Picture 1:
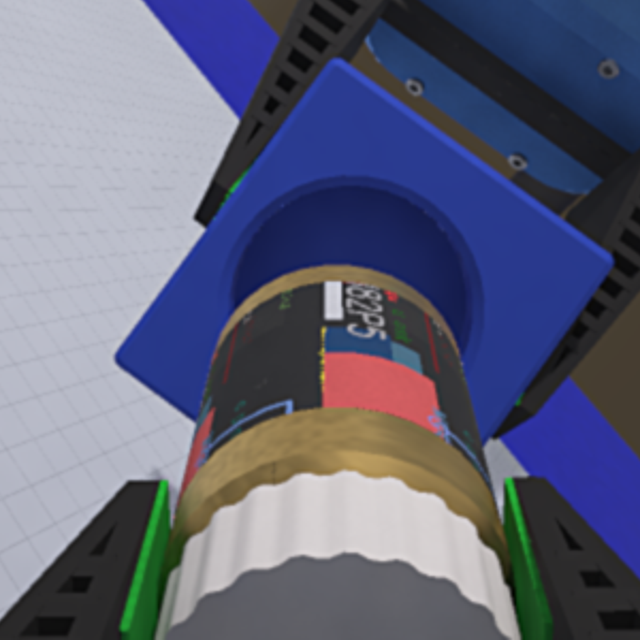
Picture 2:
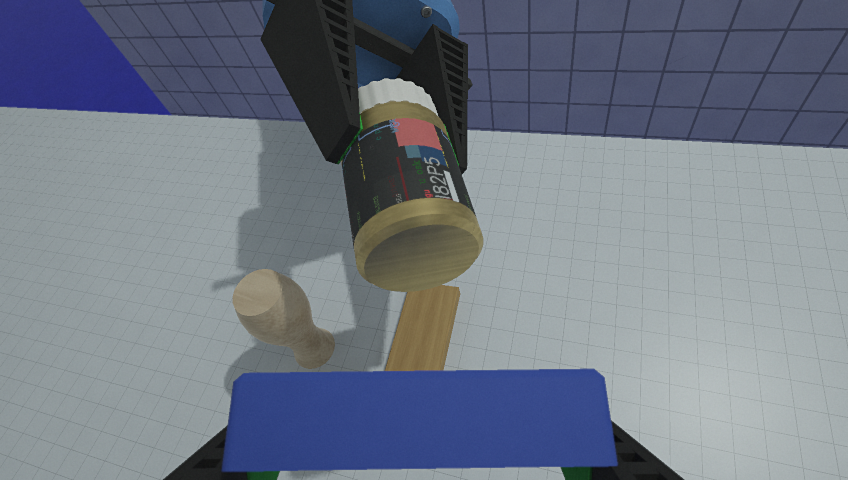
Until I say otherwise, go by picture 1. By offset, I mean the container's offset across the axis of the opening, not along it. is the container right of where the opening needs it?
no
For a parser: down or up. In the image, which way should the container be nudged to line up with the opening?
up
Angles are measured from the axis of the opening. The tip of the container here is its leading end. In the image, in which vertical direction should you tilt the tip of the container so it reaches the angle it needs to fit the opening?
Down
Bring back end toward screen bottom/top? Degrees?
Toward screen top, 18°
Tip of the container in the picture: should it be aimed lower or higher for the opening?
lower
